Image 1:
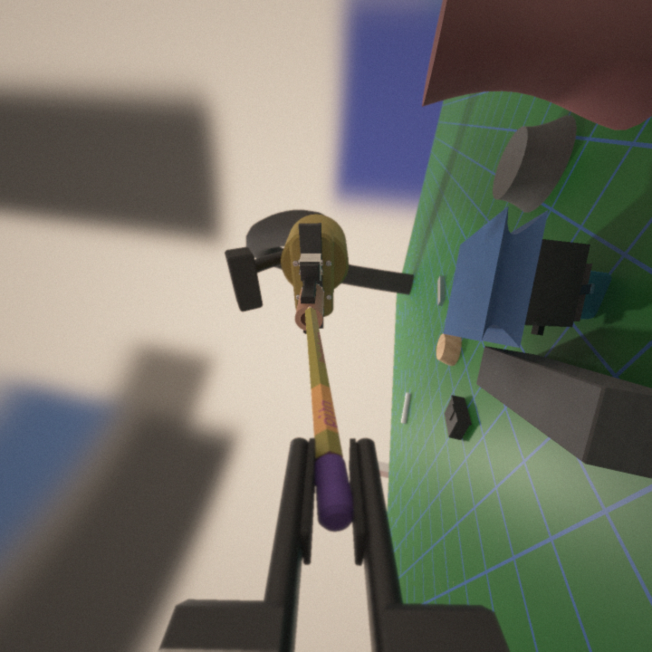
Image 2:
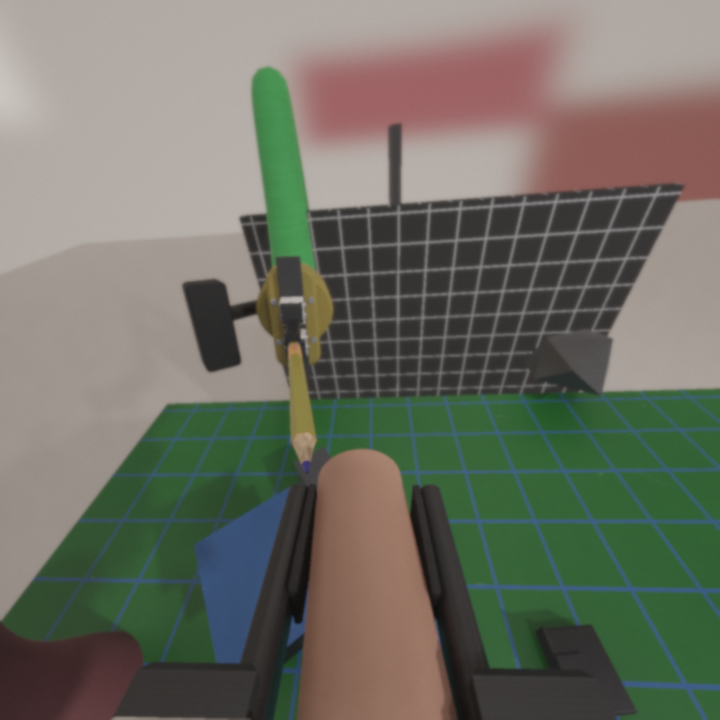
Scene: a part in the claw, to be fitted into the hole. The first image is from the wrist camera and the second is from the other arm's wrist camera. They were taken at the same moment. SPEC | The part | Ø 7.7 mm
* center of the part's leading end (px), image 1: [309, 306]
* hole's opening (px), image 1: [308, 319]
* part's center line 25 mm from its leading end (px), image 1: [311, 319]
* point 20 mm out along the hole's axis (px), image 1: [306, 335]
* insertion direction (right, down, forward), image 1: [0.02, -0.53, 0.85]
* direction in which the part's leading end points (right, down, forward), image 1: [-0.10, -0.37, 0.92]
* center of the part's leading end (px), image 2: [307, 472]
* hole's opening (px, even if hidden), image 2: [359, 481]
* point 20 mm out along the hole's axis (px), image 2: [355, 429]
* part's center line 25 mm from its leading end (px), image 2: [302, 424]
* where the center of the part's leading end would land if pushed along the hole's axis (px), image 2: [304, 489]
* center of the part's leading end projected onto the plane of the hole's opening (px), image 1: [310, 302]
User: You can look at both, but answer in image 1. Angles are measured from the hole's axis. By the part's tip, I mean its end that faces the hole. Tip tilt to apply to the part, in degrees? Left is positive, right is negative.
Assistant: -5°
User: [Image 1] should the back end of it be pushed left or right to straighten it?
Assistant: left
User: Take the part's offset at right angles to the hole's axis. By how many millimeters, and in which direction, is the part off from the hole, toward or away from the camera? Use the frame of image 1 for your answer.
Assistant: 13.6 mm toward the camera
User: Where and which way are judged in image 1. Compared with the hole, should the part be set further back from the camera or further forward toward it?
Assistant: Further back
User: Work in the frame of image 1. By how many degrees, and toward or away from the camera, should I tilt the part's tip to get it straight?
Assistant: 11 degrees, toward the camera.
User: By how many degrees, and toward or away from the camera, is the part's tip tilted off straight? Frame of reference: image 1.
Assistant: 11 degrees, away from the camera.
